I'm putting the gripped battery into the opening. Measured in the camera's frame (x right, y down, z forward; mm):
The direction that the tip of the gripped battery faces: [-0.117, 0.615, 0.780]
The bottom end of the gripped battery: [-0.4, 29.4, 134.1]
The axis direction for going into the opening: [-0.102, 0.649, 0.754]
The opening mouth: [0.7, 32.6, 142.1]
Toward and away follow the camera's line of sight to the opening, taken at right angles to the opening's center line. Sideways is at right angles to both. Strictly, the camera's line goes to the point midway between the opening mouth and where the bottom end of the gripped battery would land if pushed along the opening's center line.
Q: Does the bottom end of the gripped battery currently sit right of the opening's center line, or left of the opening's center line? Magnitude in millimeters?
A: 1 mm left
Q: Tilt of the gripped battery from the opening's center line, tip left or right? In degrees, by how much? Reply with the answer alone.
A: 1.3° left
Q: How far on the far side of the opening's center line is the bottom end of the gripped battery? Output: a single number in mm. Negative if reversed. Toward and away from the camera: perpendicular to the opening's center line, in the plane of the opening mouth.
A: -3
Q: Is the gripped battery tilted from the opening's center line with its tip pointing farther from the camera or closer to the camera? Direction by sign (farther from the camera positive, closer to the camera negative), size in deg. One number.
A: 2.2
